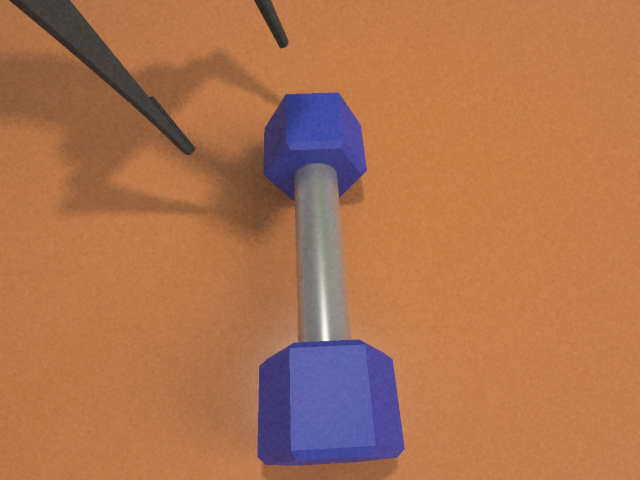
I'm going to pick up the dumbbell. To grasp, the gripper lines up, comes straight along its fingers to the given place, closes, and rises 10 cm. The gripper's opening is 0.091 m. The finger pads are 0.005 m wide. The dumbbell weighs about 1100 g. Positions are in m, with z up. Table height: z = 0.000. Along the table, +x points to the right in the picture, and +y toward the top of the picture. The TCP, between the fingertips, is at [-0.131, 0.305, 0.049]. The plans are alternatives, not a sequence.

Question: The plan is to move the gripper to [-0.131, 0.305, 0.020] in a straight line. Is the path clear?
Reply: Yes

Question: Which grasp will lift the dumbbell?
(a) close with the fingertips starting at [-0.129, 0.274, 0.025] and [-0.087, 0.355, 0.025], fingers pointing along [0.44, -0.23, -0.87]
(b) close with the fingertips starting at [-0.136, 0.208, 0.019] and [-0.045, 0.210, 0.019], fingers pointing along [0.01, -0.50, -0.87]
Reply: (b)

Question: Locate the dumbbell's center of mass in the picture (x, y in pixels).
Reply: [320, 255]

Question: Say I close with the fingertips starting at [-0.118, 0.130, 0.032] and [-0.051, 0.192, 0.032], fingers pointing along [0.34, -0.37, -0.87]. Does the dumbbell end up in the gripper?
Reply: No

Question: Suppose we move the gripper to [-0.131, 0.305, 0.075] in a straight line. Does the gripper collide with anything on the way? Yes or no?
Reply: No

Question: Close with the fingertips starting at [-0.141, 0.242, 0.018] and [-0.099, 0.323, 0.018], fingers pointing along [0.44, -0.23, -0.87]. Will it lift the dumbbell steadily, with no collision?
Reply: No.

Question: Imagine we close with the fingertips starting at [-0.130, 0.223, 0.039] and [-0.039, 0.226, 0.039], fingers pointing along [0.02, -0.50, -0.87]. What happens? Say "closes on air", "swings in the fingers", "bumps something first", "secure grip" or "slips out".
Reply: closes on air

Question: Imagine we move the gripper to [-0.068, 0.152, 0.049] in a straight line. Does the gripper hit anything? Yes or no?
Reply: Yes

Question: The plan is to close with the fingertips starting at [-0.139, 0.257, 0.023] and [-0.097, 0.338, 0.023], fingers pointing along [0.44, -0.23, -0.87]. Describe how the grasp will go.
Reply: It slips out as the fingers close.

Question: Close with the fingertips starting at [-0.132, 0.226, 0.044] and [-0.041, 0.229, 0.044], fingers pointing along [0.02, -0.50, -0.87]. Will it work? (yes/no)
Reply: no

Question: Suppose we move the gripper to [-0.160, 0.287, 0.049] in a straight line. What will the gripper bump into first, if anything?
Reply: Nothing
